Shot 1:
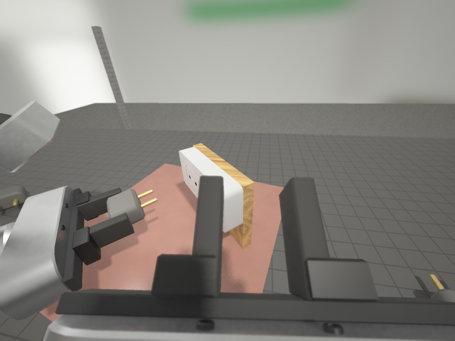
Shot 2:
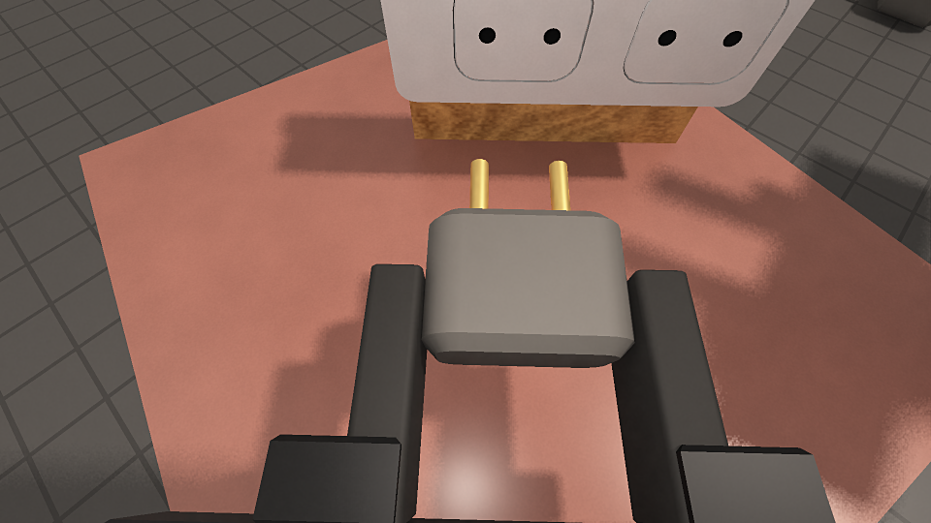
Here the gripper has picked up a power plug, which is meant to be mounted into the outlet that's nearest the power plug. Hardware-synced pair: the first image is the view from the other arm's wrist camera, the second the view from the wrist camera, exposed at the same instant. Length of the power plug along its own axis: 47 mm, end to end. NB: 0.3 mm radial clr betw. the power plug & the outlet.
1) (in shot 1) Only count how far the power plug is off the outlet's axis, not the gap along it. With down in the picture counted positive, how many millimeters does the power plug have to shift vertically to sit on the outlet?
-1.4 mm
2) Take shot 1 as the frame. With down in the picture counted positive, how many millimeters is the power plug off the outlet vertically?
1.4 mm
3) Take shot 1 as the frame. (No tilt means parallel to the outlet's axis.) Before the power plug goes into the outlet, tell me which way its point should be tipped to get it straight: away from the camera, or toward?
Away
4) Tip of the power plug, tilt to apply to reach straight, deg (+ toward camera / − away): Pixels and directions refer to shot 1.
-4.2°
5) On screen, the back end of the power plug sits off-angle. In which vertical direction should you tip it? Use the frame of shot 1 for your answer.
Up
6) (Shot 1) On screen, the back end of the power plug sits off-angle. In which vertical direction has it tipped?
Down
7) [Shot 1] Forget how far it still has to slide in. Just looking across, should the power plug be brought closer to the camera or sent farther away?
closer
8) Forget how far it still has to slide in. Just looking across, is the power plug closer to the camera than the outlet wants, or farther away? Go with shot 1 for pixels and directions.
farther away
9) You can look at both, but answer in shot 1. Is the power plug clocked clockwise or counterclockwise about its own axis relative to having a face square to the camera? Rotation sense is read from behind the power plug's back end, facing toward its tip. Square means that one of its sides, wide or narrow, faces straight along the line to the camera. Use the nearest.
Clockwise
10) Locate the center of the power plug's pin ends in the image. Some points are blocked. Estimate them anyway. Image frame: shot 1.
[154, 194]
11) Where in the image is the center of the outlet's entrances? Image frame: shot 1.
[192, 180]
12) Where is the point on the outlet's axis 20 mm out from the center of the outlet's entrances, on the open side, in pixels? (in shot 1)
[177, 185]
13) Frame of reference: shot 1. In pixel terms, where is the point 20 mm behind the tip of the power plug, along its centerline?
[137, 202]
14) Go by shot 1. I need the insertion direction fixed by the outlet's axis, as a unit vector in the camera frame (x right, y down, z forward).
[0.84, -0.30, 0.44]
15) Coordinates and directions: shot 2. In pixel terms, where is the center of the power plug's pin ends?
[518, 163]
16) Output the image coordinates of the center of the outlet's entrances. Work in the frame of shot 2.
[519, 36]
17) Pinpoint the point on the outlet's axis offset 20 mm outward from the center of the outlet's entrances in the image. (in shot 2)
[522, 80]
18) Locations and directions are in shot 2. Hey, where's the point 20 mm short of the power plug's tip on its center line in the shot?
[520, 238]
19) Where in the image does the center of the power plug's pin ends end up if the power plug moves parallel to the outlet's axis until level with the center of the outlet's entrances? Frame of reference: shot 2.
[512, 45]
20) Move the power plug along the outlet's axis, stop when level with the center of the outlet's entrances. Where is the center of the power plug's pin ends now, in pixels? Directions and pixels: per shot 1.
[192, 181]
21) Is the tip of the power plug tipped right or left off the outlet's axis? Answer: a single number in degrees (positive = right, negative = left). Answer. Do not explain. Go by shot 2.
1.3
